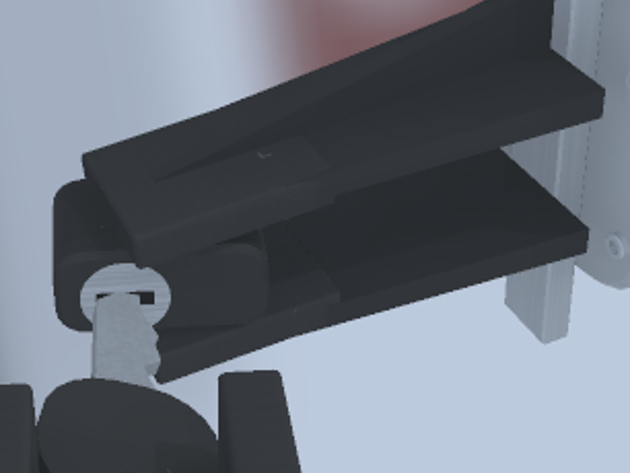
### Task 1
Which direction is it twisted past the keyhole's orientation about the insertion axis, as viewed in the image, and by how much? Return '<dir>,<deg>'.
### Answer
clockwise,18.1
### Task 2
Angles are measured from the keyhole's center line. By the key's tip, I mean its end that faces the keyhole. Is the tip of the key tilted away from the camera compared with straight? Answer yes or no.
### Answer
yes
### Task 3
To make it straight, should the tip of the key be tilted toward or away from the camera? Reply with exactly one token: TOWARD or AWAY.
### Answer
TOWARD
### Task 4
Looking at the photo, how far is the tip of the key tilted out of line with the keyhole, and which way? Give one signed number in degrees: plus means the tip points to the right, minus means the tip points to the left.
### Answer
2.2°
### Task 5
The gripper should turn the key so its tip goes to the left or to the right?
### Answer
So the tip goes to the left.
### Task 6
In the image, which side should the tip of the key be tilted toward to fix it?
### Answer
Left
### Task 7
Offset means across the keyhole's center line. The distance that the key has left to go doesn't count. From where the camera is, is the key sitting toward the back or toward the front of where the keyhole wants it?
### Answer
front
